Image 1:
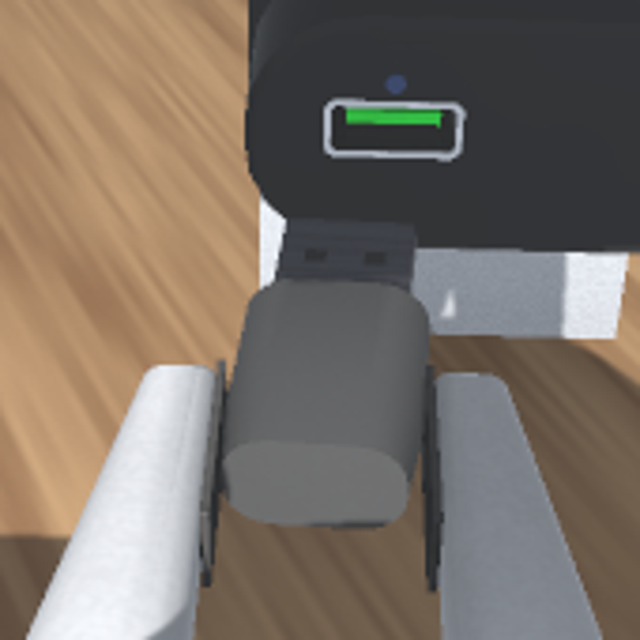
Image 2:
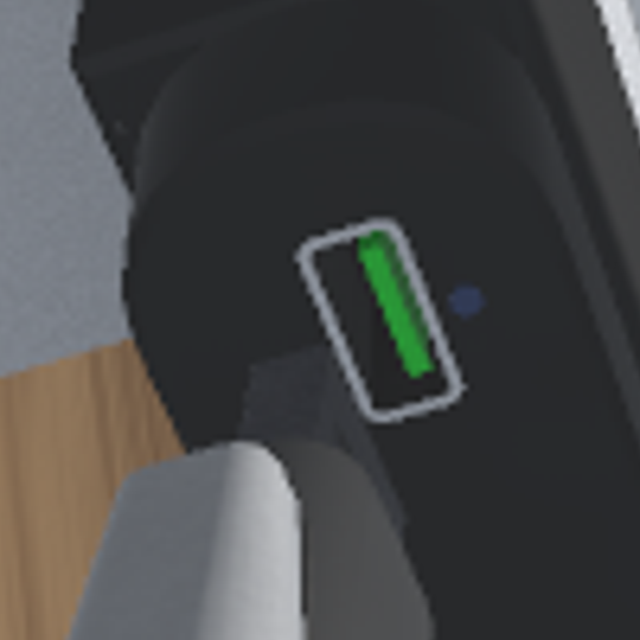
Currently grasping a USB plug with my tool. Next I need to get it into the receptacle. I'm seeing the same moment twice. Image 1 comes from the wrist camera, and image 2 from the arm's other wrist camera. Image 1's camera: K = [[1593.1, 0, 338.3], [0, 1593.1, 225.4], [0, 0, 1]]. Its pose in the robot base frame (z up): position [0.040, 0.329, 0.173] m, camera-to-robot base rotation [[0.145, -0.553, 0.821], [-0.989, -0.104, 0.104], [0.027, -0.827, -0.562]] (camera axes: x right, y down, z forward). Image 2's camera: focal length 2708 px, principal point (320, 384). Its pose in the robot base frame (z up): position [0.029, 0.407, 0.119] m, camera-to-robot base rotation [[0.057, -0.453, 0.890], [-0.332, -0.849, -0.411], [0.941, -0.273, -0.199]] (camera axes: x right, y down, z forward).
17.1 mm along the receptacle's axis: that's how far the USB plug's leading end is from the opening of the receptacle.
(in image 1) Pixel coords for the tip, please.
(351, 238)
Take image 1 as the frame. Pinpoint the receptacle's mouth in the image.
(393, 129)
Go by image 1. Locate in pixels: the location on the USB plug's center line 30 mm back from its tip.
(316, 472)
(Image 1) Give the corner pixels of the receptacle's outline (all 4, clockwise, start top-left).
(331, 105), (457, 109), (454, 153), (330, 149)
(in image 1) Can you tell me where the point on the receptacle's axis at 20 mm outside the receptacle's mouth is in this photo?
(397, 242)
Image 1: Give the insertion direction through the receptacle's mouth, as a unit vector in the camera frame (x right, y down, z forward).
[0.01, -0.56, 0.83]
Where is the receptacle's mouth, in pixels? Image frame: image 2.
(381, 323)
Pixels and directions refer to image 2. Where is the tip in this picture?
(330, 441)
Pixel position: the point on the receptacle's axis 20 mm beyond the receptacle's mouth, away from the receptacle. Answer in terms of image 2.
(384, 521)
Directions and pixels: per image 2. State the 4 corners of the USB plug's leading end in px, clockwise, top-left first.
(252, 362), (329, 340), (407, 517), (332, 538)
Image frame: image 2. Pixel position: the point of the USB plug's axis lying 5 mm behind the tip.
(322, 490)
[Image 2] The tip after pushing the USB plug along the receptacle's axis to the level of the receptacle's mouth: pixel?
(333, 276)
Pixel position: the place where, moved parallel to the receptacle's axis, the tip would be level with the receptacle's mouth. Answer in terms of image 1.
(352, 142)
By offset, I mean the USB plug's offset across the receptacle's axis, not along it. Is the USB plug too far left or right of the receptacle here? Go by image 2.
left
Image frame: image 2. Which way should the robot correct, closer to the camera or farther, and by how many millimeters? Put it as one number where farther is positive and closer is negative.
+3.3 mm
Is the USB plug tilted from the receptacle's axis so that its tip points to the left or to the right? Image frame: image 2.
right
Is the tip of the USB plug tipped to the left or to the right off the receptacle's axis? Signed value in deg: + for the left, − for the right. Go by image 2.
-4
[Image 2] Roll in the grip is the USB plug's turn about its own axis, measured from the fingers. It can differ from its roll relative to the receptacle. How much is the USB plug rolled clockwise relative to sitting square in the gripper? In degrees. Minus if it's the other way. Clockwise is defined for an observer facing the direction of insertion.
-2
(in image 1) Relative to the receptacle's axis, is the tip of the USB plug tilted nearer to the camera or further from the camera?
nearer
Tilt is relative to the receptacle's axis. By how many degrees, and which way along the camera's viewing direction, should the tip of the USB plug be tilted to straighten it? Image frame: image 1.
3° away from the camera
